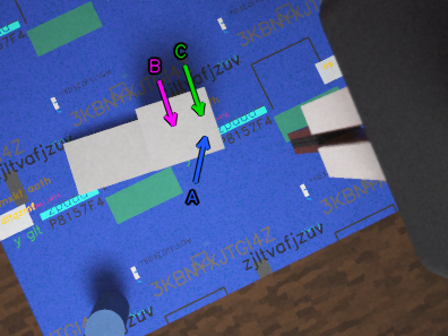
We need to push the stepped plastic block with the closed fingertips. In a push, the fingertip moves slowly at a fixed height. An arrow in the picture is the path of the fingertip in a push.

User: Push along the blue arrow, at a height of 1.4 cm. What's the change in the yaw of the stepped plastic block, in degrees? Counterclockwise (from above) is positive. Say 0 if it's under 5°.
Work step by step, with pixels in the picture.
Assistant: The push goes from (195, 181) to (205, 138).
In the picture, it goes mostly up.
The center of mass is at (165, 137).
The push's line passes right of the center of mass.
Pushing up, right of the center of mass, turns it counterclockwise.
Answer: 24
